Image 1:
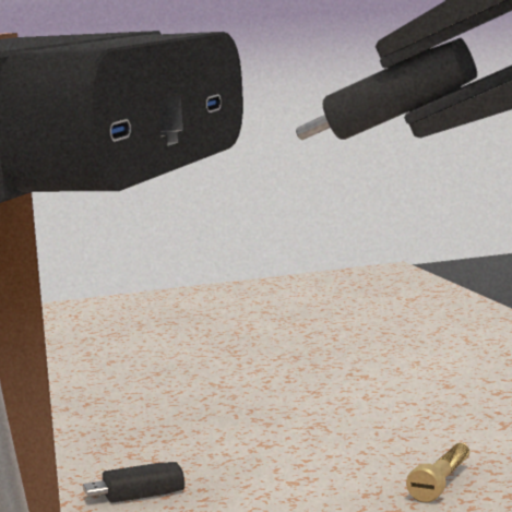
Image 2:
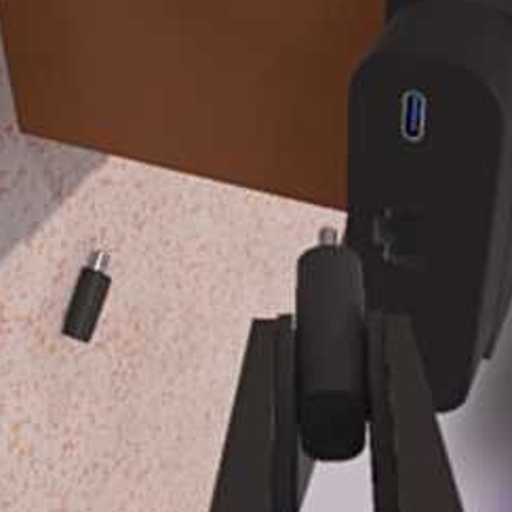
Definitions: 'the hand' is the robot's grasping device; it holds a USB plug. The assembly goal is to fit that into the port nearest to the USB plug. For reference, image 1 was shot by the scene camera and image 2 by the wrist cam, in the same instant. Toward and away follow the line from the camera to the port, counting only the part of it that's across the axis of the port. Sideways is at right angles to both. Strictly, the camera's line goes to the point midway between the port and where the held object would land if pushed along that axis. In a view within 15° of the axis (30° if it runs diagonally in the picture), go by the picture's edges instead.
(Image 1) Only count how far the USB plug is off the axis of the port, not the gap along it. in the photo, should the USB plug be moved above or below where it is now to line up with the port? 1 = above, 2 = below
1
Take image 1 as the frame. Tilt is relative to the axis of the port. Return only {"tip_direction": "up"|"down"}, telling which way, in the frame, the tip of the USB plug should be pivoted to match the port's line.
{"tip_direction": "up"}
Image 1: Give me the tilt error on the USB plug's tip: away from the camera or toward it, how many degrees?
Away from the camera, 4.5°
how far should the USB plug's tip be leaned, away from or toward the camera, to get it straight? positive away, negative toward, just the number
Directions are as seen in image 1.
-4.5°
